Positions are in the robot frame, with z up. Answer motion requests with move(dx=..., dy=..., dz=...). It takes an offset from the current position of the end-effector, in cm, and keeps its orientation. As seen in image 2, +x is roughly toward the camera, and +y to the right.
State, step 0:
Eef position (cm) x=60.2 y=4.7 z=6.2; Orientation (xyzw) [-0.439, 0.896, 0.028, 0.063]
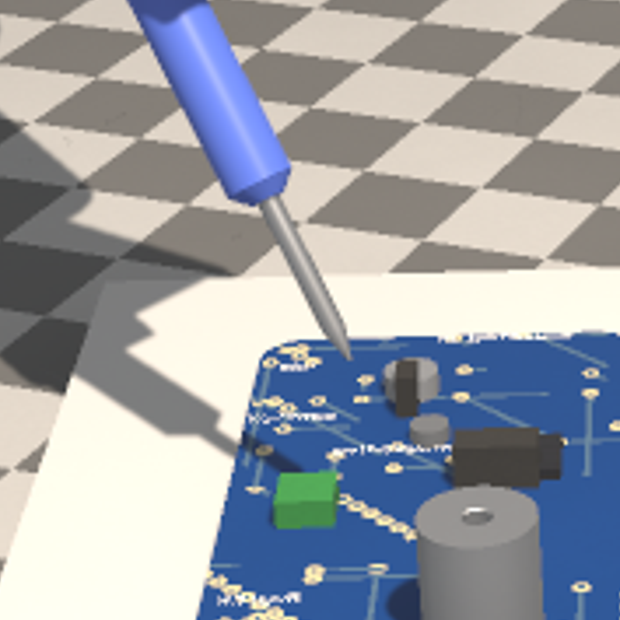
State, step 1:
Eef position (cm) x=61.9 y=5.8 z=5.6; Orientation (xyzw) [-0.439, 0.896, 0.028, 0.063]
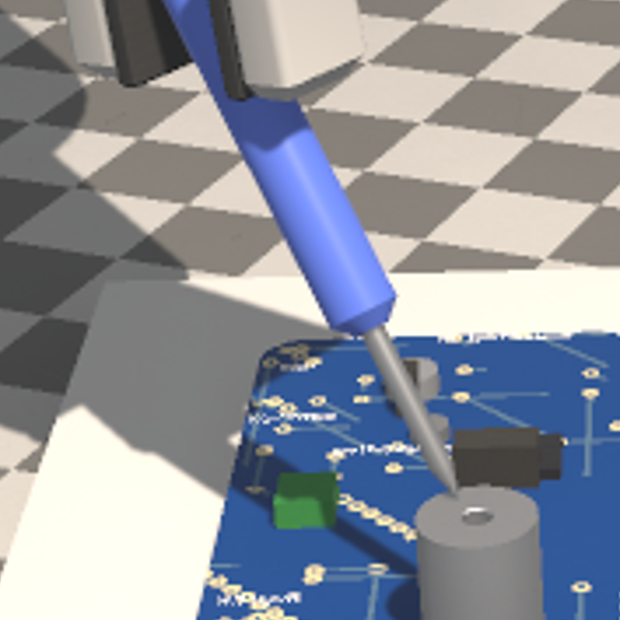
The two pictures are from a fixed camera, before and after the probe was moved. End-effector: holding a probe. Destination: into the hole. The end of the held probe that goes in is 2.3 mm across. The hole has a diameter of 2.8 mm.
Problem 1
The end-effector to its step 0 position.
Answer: move(dx=-1.7, dy=-1.1, dz=0.6)

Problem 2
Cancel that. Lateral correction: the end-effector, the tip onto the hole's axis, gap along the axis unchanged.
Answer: move(dx=0.3, dy=0.2, dz=0.0)
